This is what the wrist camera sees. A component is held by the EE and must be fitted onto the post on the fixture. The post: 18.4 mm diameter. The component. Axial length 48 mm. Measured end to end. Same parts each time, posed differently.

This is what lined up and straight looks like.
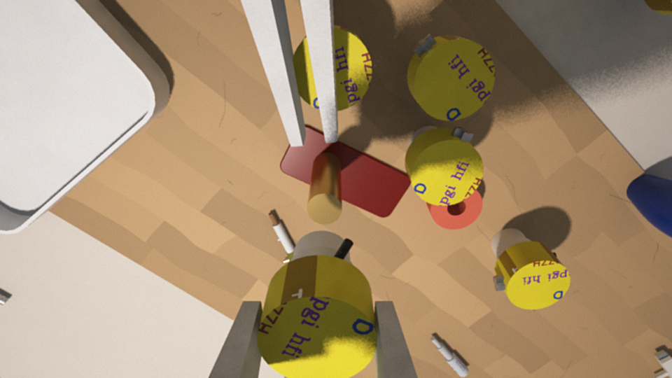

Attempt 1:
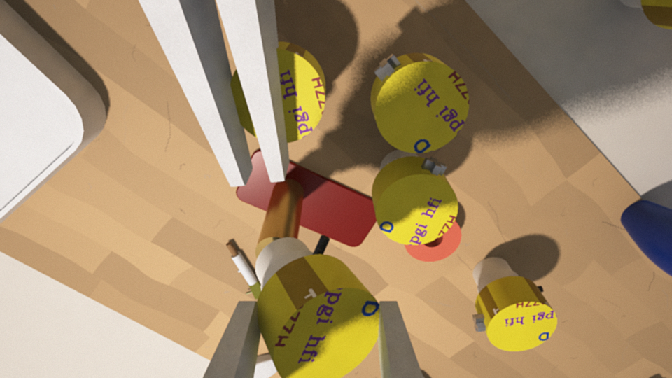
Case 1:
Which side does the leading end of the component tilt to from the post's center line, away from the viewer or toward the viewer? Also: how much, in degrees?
Away, 10°
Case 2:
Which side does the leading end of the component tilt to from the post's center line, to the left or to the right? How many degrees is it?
Left, 24°
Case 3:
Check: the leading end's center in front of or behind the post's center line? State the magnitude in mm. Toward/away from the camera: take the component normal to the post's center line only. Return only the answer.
In front, 4.8 mm
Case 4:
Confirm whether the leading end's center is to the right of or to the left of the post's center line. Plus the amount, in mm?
Right, 3.9 mm

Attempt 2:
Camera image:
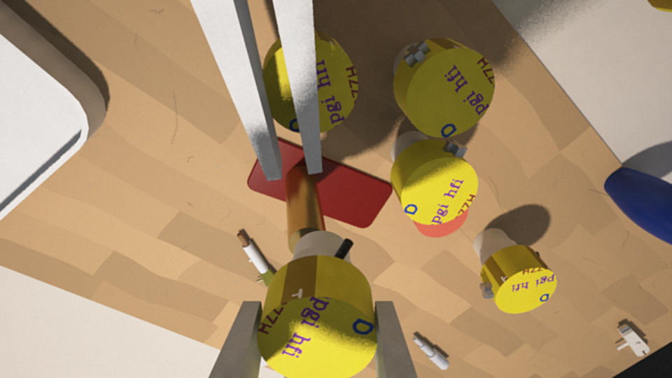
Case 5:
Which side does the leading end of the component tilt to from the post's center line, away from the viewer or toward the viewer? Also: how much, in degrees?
Away, 6°
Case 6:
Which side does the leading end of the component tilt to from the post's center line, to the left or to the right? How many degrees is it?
Right, 7°
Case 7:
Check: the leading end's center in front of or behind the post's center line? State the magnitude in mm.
In front, 2.5 mm
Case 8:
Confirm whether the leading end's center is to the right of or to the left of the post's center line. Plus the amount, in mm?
Right, 5.4 mm

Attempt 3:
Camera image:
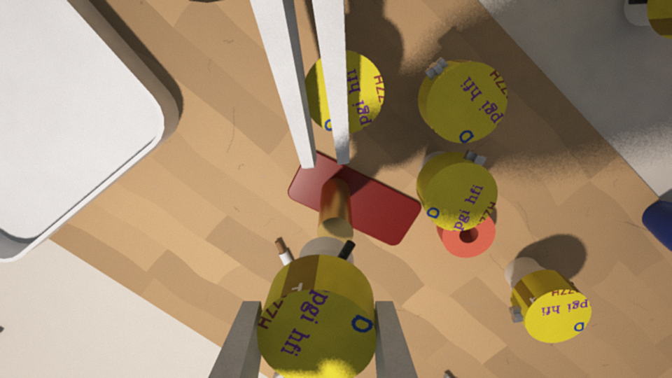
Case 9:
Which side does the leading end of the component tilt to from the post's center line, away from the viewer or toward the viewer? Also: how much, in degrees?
0°
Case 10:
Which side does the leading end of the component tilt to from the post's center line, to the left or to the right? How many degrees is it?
Right, 2°
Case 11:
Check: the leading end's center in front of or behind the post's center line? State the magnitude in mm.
In front, 1.5 mm
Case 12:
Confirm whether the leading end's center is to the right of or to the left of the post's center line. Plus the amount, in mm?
Left, 3.9 mm

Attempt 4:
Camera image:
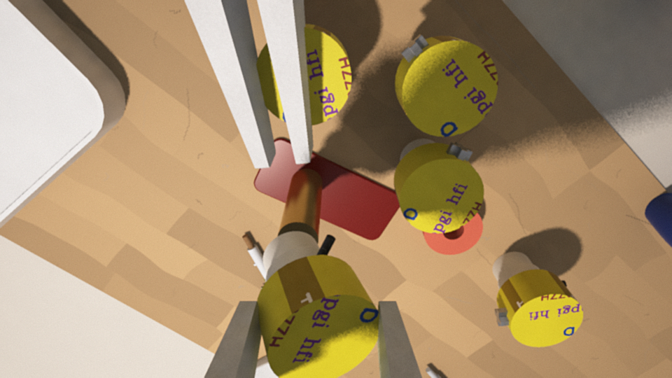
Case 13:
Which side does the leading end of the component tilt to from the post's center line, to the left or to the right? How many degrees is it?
Left, 20°
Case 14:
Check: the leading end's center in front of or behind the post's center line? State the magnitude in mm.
Behind, 1.8 mm
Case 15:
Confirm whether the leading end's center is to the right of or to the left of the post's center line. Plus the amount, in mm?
Left, 1.9 mm

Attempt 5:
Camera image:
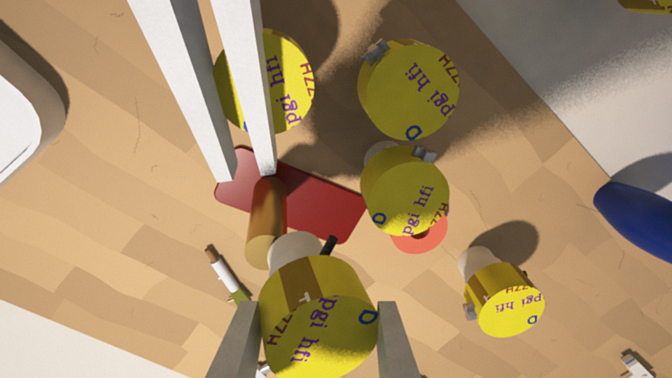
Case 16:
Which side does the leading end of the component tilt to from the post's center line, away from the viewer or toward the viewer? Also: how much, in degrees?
0°
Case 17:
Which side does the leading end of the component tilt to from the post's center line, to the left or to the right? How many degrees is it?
Left, 10°
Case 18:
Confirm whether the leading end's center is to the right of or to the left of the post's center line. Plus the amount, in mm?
Right, 12.4 mm
